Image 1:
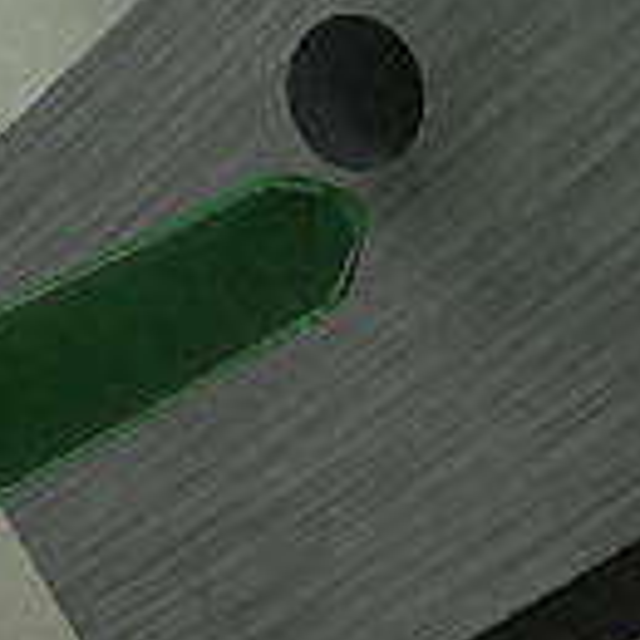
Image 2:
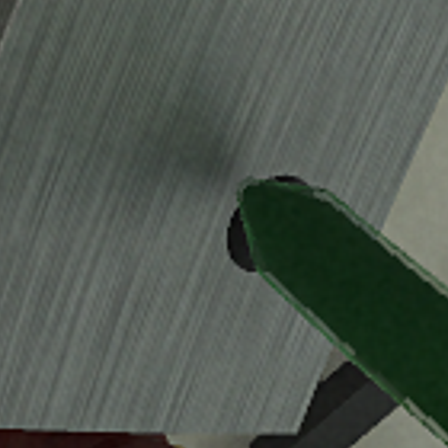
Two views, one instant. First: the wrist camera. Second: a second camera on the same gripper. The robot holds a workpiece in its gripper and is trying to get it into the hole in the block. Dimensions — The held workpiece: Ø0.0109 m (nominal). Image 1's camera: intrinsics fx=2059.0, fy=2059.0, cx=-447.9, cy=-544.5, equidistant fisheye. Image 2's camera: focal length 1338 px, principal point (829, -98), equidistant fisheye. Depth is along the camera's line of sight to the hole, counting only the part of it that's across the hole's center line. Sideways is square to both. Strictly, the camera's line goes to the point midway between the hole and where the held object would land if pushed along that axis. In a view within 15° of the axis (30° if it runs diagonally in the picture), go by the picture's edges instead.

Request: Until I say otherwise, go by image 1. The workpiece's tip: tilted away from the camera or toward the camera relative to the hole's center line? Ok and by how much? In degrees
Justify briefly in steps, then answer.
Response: Tip at (356, 209)
30 mm back along its center line: (115, 341)
If it were straight, that would be at (101, 330)
The difference has a component of 9.2 px toward the camera
At about 12.35 px/mm, that's 9.2 / 12.35 = 0.7 mm
Its back end leans asin(0.7 / 30) = 1° that way, so its tip points away from the camera
=> away, 1°
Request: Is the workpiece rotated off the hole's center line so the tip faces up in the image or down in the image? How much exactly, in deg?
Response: up, 2°
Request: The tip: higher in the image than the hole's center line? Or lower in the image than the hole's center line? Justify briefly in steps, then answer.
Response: Tip at (356, 209), hole at (354, 93)
Gap along the axis ≈ 1.9 mm
Pushed straight in, it lands at (370, 203)
Its miss has a component of 106.4 px down in the image
Scale that way ≈ 13.49 px/mm
Offset = 106.4 / 13.49 = 7.9 mm
=> lower
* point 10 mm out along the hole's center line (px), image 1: (279, 124)
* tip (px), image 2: (247, 189)
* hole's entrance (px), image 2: (272, 224)
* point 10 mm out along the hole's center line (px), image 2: (327, 270)
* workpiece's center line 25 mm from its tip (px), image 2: (393, 319)
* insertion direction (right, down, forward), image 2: [-0.81, -0.32, 0.49]
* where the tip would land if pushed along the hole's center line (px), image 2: (236, 180)
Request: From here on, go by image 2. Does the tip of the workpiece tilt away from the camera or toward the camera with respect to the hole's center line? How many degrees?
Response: away, 2°
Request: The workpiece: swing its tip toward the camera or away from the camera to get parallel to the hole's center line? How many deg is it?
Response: toward, 2°
